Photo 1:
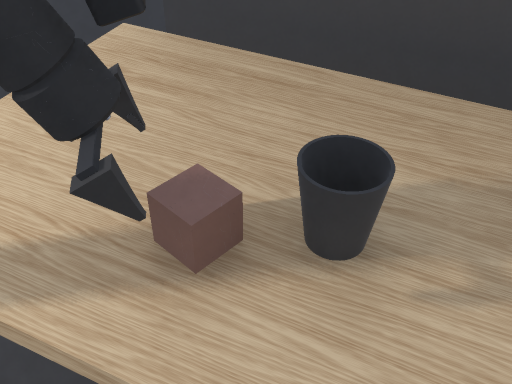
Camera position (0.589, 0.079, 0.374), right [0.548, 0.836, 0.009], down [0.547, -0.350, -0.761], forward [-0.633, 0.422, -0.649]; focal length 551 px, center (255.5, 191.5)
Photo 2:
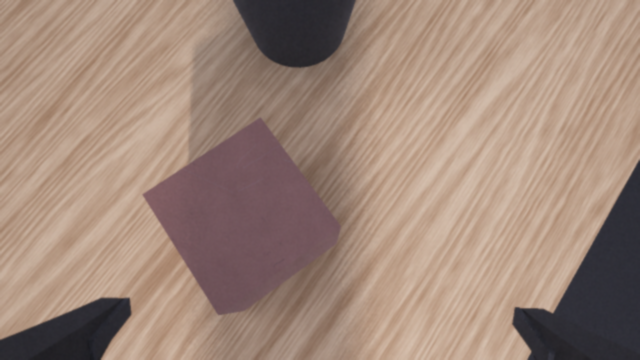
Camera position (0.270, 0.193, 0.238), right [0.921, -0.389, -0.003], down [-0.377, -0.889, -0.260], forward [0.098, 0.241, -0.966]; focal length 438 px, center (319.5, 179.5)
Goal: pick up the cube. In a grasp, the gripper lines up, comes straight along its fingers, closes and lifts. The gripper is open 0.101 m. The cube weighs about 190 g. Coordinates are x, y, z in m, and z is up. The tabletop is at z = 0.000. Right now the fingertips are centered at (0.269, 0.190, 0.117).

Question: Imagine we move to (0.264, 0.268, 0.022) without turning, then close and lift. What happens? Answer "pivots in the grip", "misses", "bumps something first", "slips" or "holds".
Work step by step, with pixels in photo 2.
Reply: Open fingertips: (154, 161) and (350, 165)
Their height above the table: 0.022 m
Way in: clear.
The fingers overlap it by 0.044 m from their tips.
Width at the pads: 0.080 m
Once gripped, the pads press on it head-on.
Weight: about 190 g
Center of mass: (251, 222)
The pads can hold that.
Answer: holds
